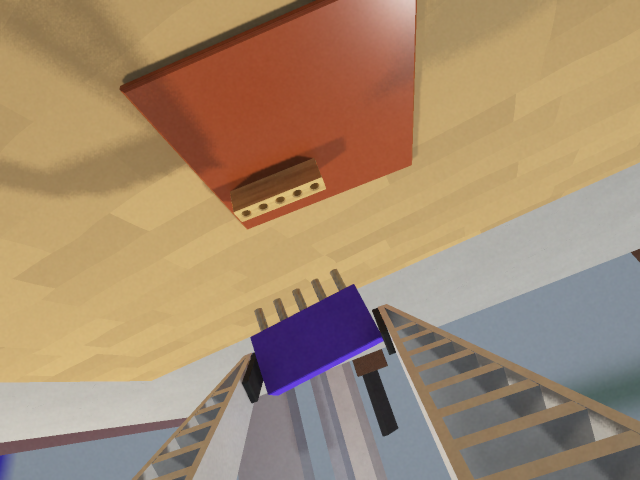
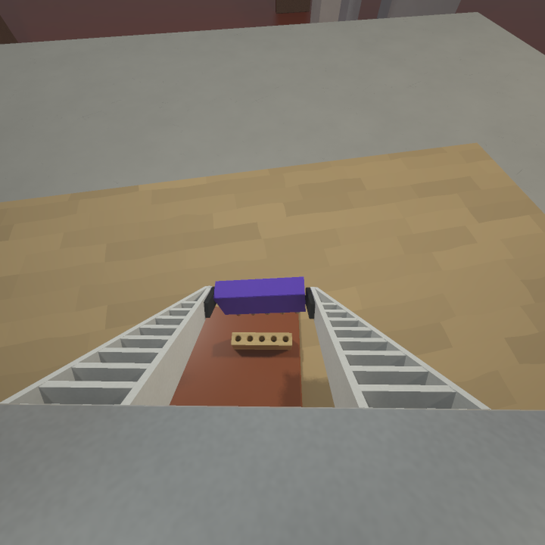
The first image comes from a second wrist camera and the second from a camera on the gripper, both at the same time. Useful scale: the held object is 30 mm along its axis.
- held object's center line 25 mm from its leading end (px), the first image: (322, 353)
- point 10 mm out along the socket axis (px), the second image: (261, 334)
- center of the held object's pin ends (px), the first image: (295, 290)
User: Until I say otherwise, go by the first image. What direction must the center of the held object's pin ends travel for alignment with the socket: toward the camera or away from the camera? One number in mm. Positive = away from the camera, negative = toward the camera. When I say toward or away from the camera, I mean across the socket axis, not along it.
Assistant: -4
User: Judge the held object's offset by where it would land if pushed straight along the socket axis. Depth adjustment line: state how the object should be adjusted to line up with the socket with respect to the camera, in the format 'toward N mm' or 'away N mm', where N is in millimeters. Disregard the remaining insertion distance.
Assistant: toward 4 mm
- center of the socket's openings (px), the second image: (261, 338)
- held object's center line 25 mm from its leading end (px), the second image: (260, 292)
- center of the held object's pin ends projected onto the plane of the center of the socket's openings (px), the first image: (273, 207)
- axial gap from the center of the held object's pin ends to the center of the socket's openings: 40 mm
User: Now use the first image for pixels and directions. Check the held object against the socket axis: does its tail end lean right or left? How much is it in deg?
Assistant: right, 7°
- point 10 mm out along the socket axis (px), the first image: (285, 218)
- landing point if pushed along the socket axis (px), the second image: (268, 334)
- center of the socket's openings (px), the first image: (280, 200)
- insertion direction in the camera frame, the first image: [-0.28, -0.82, 0.50]
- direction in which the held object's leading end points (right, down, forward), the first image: [-0.40, -0.77, 0.50]
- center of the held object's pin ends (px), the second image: (267, 312)
